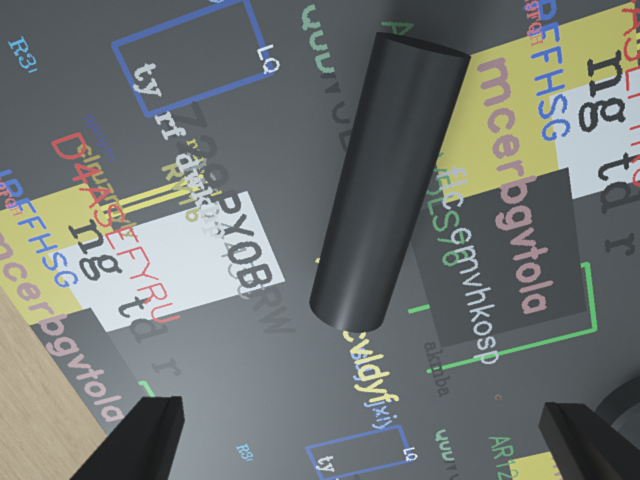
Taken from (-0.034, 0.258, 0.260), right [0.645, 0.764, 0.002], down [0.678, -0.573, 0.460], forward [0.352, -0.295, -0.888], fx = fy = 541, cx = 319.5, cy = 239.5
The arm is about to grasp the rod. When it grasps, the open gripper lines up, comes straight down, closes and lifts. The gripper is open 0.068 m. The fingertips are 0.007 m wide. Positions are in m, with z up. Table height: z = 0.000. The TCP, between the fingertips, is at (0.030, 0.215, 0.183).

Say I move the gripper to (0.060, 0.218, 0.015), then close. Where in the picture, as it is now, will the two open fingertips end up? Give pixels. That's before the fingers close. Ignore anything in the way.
(310, 185) and (450, 188)

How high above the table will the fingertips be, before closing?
0.015 m

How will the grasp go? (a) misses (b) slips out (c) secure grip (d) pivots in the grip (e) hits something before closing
c
